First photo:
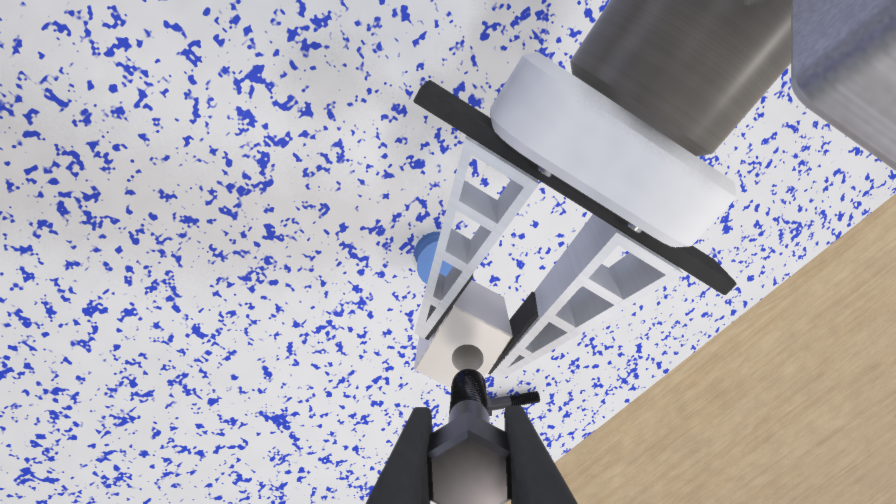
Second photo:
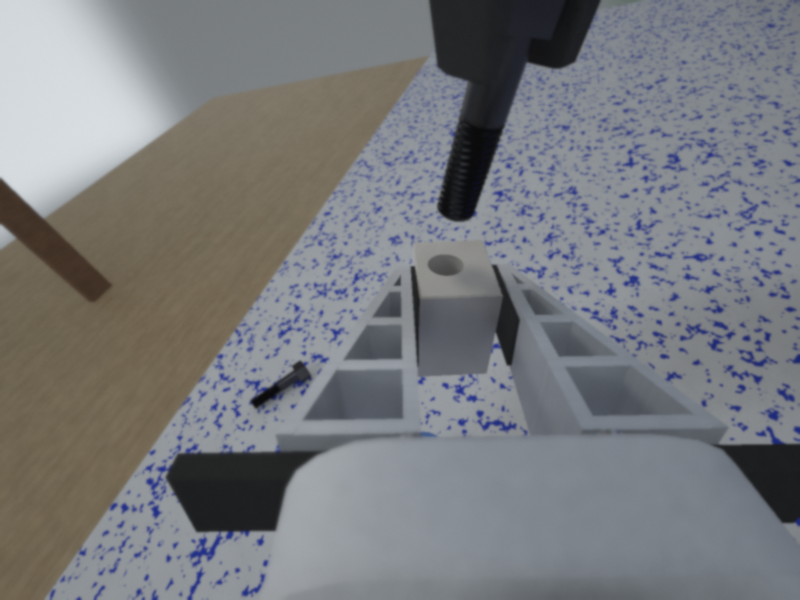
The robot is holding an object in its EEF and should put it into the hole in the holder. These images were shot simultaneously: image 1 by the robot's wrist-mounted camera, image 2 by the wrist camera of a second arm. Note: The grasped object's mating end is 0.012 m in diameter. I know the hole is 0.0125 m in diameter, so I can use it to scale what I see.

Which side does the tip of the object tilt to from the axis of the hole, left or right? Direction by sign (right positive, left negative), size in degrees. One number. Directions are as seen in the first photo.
1
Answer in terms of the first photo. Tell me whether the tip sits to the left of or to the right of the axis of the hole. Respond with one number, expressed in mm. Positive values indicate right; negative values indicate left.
0.1
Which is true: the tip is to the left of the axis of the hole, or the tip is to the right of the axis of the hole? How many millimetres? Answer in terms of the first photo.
0.1 mm right
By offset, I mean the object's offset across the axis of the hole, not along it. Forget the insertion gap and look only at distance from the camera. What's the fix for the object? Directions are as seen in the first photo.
Move it away from the camera.
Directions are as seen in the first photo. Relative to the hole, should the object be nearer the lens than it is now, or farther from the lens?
Farther
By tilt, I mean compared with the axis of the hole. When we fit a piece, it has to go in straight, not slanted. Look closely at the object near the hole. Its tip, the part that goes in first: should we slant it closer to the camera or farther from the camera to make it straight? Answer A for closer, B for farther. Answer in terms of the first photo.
A
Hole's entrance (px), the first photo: [467, 358]
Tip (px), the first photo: [468, 384]
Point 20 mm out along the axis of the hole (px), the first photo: [468, 387]
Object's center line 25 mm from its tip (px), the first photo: [468, 413]
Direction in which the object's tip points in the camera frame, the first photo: [0.06, -0.08, 1.00]
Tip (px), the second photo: [455, 210]
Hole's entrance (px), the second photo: [445, 264]
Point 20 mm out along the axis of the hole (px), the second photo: [449, 212]
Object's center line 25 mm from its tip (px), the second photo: [478, 133]
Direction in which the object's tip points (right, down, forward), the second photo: [-0.13, 0.61, 0.78]
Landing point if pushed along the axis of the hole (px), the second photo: [449, 268]
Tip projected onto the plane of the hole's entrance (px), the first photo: [467, 352]
